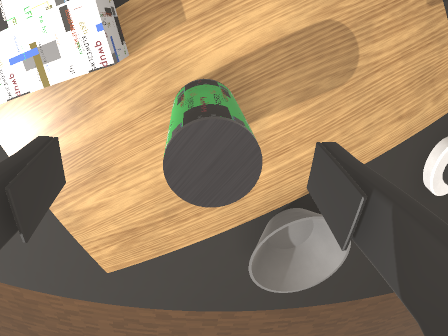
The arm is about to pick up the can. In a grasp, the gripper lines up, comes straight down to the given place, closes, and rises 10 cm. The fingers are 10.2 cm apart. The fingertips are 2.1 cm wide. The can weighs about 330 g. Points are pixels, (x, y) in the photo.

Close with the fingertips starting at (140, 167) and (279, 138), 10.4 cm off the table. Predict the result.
It's held firmly, and lifts cleanly.
